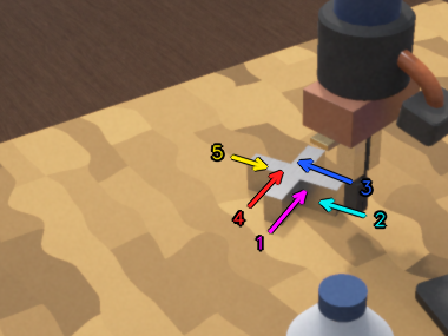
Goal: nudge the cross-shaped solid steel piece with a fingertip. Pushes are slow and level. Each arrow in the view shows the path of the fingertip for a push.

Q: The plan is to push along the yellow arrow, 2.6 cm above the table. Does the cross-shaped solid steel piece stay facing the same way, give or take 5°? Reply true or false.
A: true
